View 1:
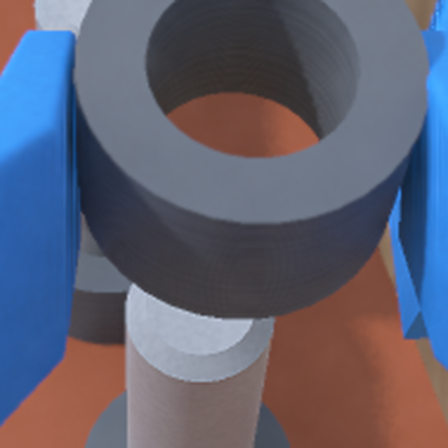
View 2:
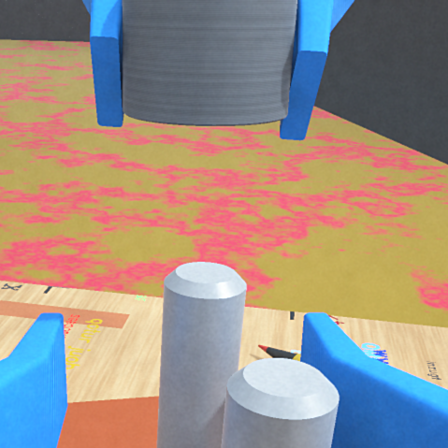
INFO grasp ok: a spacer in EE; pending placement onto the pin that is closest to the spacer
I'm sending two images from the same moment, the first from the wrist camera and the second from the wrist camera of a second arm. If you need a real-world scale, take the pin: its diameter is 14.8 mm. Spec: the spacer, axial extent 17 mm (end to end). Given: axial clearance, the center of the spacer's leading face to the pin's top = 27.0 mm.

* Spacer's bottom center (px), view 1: [235, 174]
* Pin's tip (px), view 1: [200, 303]
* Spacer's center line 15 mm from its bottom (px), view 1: [250, 80]
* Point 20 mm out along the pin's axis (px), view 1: [208, 206]
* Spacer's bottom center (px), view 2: [204, 113]
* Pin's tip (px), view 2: [205, 272]
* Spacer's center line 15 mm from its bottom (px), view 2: [208, 12]
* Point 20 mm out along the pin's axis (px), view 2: [213, 158]
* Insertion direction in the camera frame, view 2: [-0.04, 0.89, 0.45]
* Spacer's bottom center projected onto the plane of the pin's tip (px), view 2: [194, 270]
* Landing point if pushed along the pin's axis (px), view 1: [221, 310]

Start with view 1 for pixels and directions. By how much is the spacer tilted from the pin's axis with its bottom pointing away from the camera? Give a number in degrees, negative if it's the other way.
1

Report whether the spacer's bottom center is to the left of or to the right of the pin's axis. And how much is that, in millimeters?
Right, 2.0 mm

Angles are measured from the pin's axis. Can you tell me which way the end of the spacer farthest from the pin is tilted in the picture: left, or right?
Right

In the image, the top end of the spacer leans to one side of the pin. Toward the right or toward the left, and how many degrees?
Toward the right, 2°
